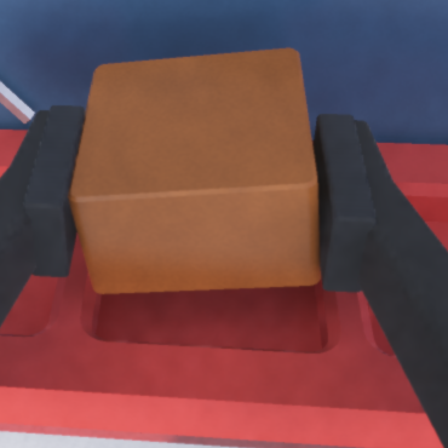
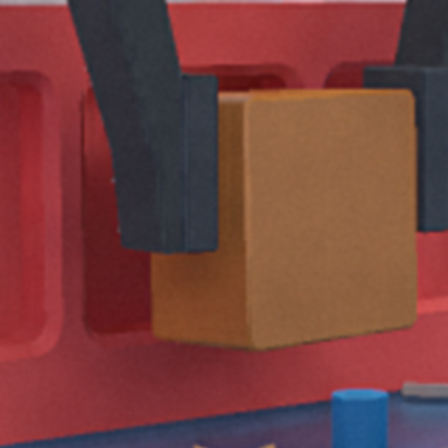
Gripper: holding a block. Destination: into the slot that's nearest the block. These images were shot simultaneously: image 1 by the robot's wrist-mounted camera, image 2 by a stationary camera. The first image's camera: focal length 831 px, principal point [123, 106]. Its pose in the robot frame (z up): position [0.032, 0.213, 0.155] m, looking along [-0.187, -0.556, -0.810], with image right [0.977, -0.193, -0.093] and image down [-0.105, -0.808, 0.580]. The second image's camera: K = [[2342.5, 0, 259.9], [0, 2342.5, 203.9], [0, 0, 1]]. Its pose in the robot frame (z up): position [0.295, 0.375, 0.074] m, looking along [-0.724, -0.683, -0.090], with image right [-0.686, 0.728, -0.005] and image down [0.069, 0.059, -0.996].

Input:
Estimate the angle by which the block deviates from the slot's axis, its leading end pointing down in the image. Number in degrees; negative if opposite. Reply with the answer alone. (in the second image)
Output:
2
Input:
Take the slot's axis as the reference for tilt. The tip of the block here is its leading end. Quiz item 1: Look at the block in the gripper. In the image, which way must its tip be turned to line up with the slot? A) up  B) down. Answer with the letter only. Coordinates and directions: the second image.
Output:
A
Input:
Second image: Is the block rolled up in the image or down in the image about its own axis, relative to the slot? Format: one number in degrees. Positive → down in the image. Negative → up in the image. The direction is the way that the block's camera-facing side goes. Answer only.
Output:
0
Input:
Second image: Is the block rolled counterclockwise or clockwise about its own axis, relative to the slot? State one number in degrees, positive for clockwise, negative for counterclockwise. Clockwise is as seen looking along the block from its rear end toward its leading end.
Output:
0
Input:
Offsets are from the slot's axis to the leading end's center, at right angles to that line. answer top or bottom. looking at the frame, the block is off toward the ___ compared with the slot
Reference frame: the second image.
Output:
bottom
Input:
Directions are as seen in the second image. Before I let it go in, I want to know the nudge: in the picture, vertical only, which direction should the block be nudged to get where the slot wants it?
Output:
Up
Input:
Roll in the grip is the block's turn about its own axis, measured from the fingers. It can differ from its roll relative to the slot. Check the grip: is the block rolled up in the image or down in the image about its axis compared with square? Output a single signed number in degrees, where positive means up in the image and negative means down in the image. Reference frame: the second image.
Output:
0
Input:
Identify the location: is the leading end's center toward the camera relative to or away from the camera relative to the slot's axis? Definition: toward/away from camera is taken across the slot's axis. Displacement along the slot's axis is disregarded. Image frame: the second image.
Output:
away
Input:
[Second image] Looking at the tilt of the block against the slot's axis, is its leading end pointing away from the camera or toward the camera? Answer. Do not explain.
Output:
toward
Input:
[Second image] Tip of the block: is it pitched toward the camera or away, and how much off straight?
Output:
Toward, 8°
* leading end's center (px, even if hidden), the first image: [205, 211]
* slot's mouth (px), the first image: [209, 251]
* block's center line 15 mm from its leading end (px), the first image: [196, 151]
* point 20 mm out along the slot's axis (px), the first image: [213, 172]
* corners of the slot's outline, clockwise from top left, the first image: [113, 176], [310, 184], [331, 345], [88, 331]
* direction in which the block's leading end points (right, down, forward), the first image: [0.16, 0.80, 0.58]
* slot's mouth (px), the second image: [197, 202]
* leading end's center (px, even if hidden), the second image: [236, 210]
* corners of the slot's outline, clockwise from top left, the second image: [90, 80], [295, 74], [296, 315], [93, 338]
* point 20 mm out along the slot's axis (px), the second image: [268, 211]
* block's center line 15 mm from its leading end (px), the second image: [300, 215]
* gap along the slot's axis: 10 mm
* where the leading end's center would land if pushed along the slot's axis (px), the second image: [202, 206]
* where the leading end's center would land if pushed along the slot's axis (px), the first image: [204, 248]
